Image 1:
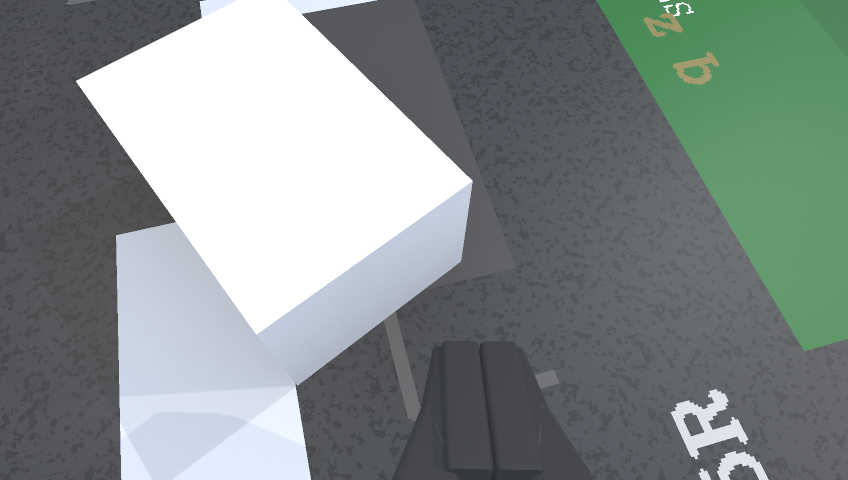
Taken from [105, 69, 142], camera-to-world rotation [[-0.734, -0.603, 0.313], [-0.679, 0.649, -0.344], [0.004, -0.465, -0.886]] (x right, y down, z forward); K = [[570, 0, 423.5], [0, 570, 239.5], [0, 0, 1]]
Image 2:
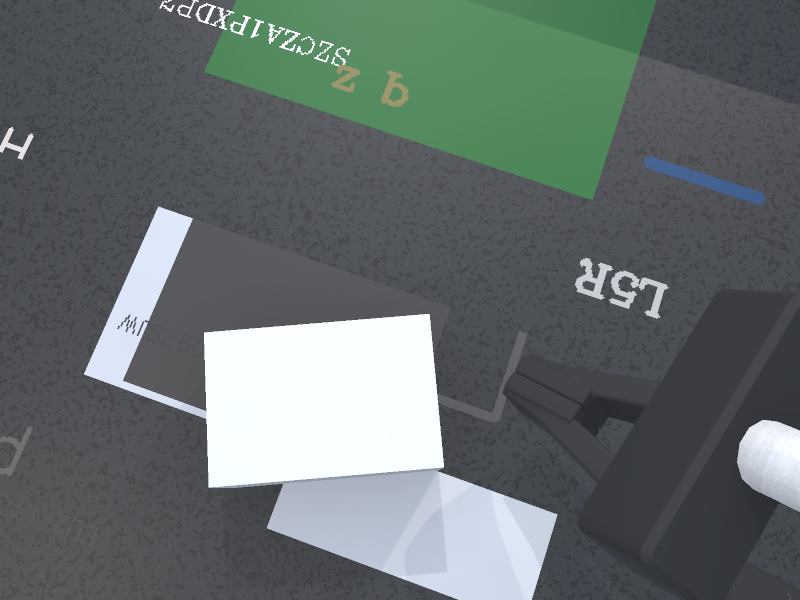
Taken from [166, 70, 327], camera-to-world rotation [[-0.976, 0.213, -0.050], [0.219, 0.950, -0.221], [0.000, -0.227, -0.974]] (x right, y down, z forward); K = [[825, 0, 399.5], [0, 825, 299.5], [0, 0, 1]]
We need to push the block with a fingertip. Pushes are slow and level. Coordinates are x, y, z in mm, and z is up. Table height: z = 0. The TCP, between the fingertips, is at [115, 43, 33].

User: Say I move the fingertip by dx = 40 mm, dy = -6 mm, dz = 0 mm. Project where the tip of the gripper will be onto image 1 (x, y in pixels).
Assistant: [352, 238]

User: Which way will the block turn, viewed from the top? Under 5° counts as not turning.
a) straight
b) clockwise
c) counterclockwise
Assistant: a

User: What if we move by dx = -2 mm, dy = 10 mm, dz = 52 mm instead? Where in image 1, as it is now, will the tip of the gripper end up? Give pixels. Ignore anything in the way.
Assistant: [470, 354]

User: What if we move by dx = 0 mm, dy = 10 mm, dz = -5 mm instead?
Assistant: [439, 429]
